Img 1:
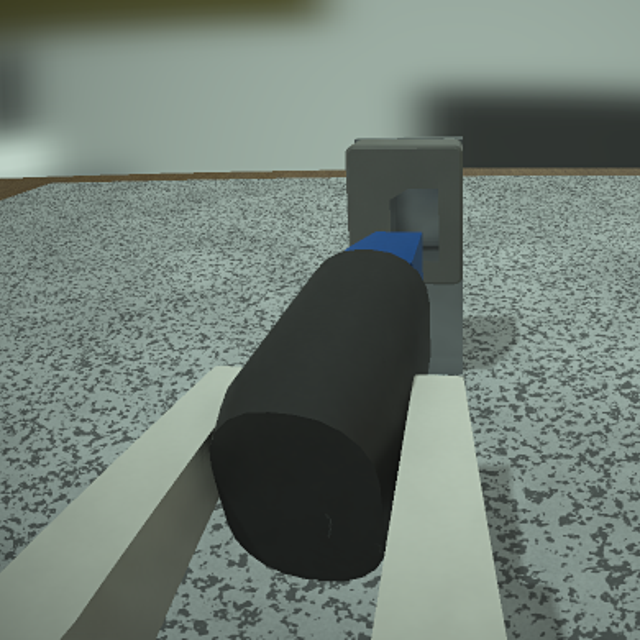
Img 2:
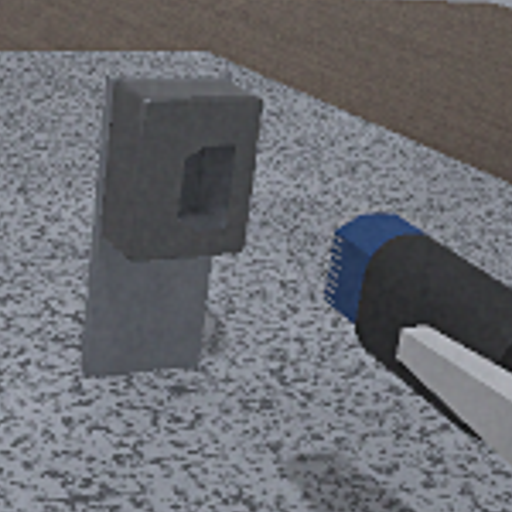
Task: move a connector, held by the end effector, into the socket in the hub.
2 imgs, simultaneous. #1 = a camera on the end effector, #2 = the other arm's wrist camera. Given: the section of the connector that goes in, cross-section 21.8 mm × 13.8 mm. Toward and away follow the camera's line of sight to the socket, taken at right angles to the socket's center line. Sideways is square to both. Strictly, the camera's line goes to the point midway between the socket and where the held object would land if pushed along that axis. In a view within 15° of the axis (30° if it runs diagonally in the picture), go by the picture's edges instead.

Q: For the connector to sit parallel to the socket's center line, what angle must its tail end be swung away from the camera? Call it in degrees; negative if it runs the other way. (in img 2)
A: +1
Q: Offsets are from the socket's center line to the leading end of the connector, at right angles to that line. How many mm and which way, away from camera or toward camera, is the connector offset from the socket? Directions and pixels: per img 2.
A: 3 mm toward the camera.
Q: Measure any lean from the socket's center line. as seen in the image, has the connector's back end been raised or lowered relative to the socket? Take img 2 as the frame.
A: it's been lowered.
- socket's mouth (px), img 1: [414, 225]
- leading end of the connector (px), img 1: [385, 288]
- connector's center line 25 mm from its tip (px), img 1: [359, 353]
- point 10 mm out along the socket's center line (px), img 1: [411, 234]
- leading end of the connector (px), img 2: [356, 262]
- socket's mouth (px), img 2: [206, 188]
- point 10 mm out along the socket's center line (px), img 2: [224, 201]
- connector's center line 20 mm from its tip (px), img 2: [409, 302]
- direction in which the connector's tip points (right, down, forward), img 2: [-0.36, -0.31, 0.88]
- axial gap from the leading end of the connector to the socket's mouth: 67 mm
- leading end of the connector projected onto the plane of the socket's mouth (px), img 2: [208, 167]
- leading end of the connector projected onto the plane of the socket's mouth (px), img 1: [413, 206]
